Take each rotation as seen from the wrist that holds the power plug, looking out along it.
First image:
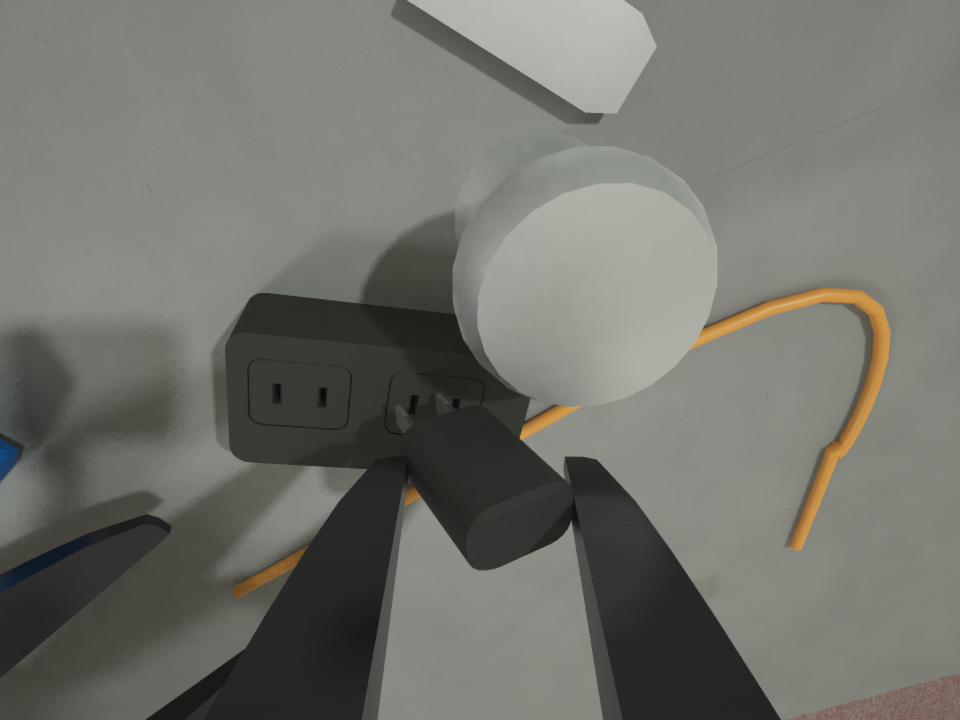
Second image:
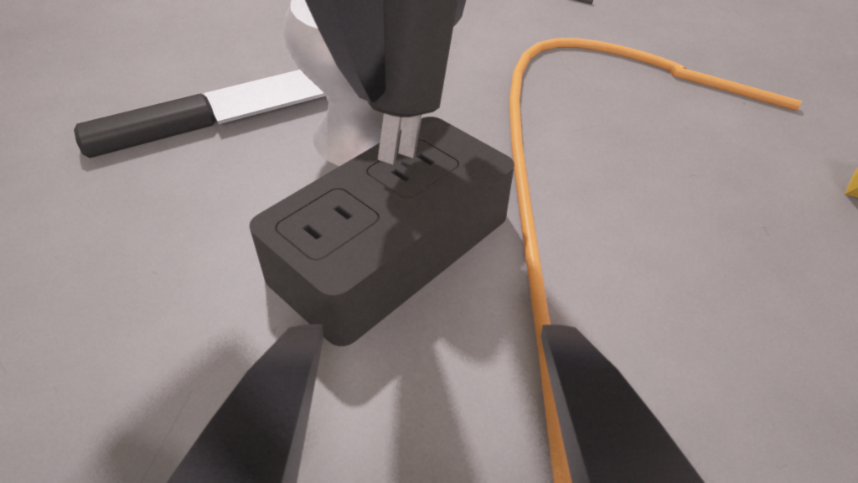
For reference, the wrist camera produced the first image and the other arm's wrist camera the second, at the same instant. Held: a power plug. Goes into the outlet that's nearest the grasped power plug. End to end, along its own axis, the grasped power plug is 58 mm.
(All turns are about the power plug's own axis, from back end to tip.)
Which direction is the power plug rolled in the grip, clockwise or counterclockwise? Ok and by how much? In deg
1.5° counterclockwise
